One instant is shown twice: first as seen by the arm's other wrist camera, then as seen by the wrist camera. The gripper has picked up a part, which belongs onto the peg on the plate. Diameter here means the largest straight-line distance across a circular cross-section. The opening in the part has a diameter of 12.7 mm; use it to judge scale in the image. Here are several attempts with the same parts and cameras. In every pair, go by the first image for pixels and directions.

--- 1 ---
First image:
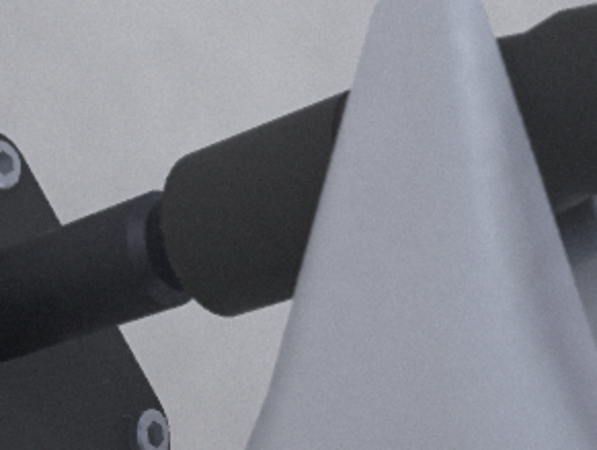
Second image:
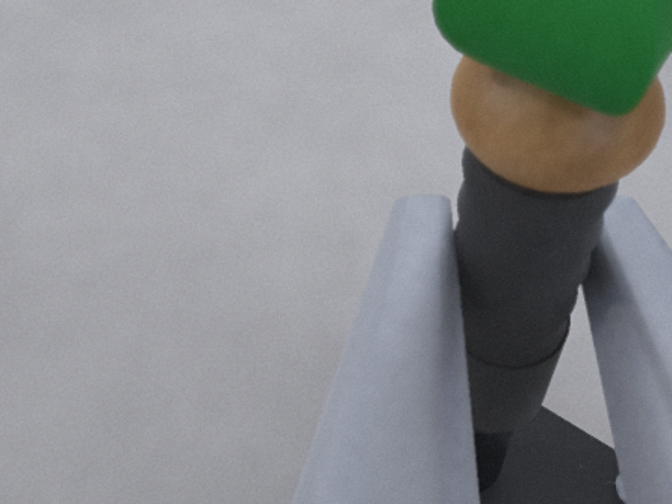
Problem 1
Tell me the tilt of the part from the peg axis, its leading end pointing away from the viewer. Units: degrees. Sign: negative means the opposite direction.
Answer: 0
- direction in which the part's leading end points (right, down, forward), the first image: [-0.82, 0.39, 0.42]

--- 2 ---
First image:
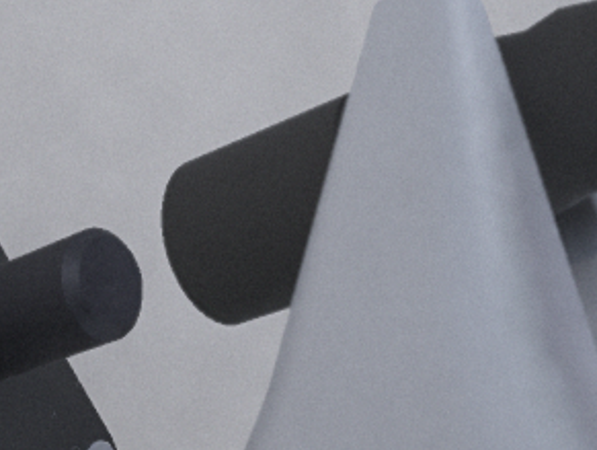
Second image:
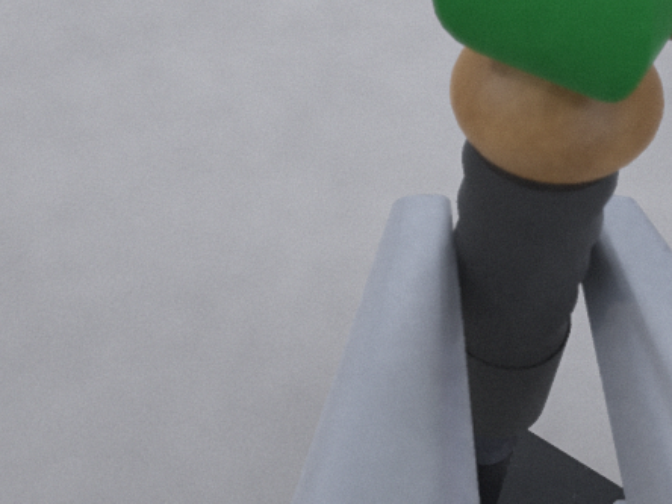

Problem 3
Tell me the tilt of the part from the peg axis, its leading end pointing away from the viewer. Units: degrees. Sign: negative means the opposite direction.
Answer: 0
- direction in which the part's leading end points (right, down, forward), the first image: [-0.82, 0.41, 0.40]

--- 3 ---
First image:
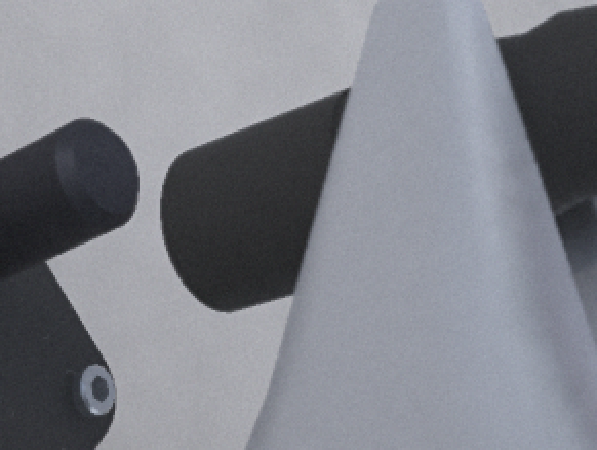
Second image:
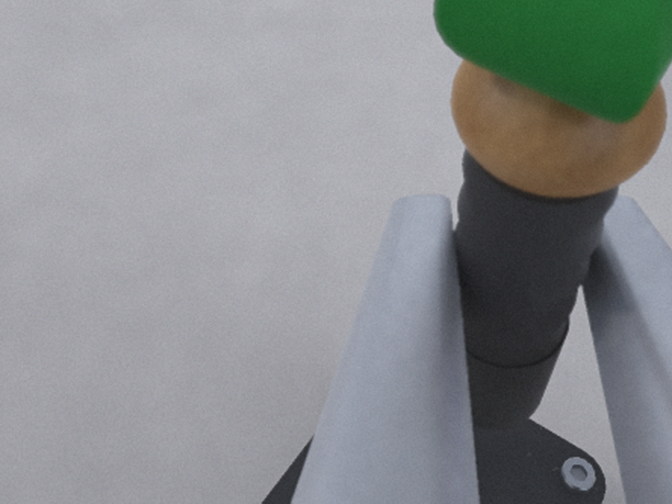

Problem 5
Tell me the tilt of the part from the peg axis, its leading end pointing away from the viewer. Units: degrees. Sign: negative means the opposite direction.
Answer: 3
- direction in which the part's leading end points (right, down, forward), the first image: [-0.82, 0.37, 0.43]

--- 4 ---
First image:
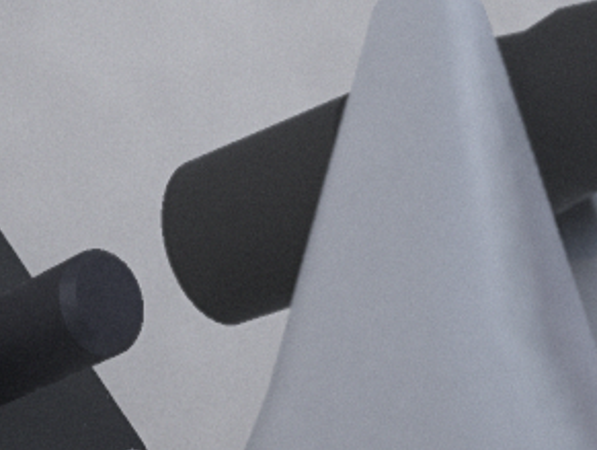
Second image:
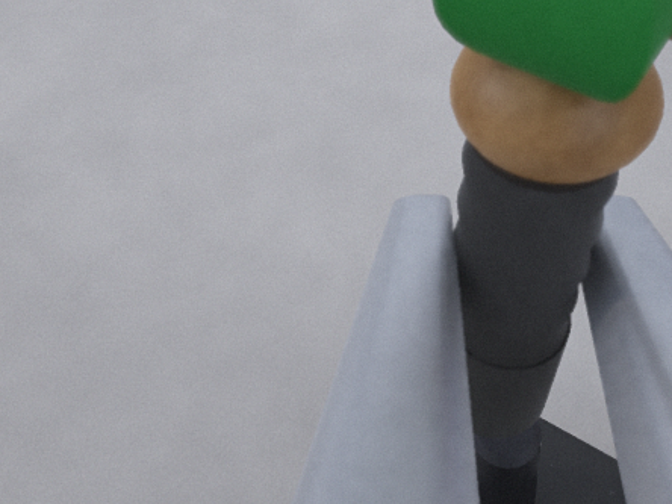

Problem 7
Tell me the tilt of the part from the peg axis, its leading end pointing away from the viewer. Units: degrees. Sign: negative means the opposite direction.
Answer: -5
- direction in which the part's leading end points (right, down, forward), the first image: [-0.82, 0.41, 0.40]

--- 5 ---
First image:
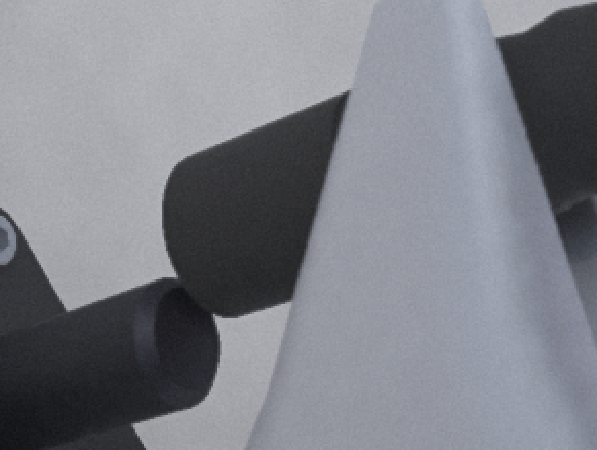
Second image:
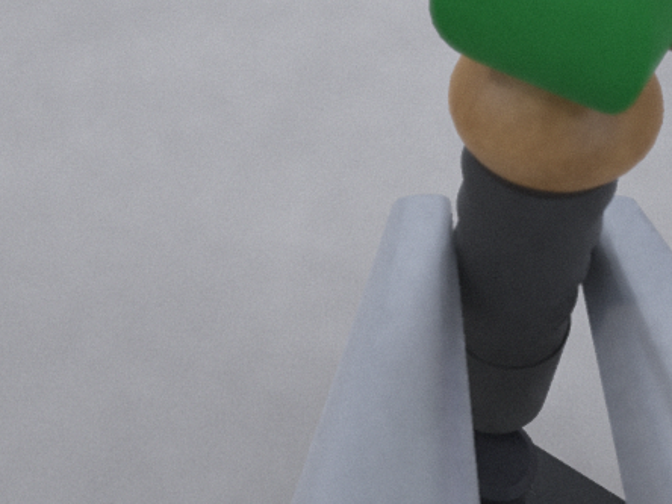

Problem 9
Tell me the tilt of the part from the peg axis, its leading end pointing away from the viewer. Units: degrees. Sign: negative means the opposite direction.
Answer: 1
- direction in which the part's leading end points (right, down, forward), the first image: [-0.82, 0.39, 0.42]
